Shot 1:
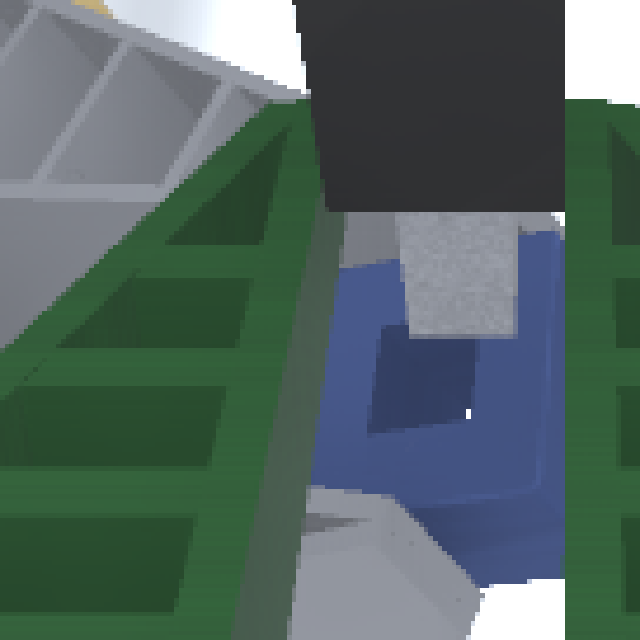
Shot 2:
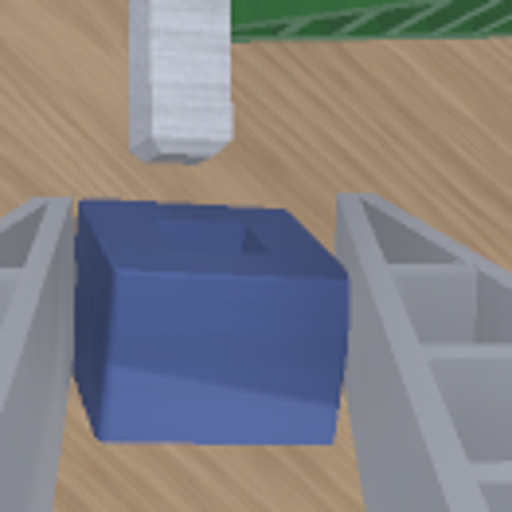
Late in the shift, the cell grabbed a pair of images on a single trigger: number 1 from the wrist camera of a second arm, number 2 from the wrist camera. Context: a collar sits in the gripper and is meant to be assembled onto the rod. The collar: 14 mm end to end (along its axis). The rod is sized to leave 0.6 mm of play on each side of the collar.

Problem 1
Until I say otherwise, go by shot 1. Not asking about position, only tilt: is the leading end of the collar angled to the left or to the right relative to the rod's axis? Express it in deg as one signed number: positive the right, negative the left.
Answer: -24
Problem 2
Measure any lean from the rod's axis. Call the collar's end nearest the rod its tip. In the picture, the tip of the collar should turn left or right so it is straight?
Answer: right
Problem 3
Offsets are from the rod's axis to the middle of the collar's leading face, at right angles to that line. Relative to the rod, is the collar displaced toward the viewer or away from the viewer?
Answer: Toward the viewer
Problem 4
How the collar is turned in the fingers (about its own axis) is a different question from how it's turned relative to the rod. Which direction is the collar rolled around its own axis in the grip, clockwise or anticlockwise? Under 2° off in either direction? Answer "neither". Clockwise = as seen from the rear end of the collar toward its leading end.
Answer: Clockwise
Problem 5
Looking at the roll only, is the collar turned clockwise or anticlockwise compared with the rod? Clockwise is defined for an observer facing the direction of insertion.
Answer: Anticlockwise
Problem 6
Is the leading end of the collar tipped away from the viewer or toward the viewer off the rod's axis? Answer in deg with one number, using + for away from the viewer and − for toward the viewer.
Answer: 4
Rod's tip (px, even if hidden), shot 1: x=465, y=298
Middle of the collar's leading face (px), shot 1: x=424, y=371
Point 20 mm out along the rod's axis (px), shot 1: x=475, y=432
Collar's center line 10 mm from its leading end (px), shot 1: x=486, y=430
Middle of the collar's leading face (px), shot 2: x=211, y=236
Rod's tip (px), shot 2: x=179, y=159
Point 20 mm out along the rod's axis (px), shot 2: x=181, y=393
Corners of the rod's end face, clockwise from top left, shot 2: x=145, y=162, x=161, y=153, x=214, y=155, x=196, y=165
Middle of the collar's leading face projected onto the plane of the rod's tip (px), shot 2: x=209, y=153
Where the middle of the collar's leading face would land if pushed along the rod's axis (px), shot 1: x=419, y=321
